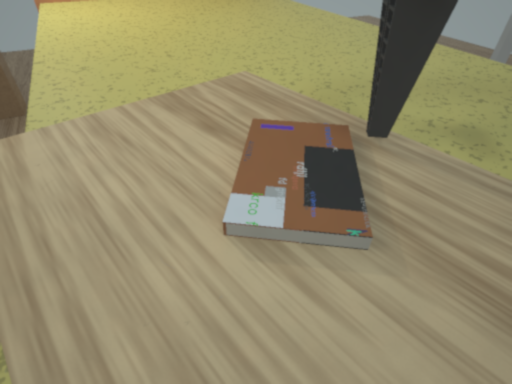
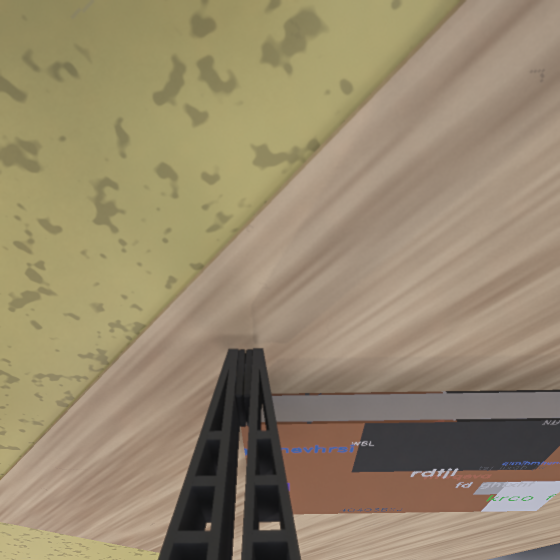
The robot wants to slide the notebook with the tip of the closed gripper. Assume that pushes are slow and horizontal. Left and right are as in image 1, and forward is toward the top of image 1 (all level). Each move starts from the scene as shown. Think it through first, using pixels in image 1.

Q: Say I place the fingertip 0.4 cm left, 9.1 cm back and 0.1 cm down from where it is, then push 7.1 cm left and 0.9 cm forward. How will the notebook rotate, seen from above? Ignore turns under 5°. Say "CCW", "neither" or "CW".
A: Center of mass: (297, 169)
Path: (409, 199) to (307, 190)
Looking along the push, its line passes 2.5 cm left of the center of mass.
Pushing on the left turns it clockwise.
Answer: CW

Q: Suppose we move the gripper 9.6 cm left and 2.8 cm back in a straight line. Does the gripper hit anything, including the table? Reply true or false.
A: Path of the gripper's tip: (376, 134) to (275, 149)
Height above the table: 0.6 cm to 0.6 cm
After 1.9 cm, a finger hits the notebook at (349, 133).
Answer: true
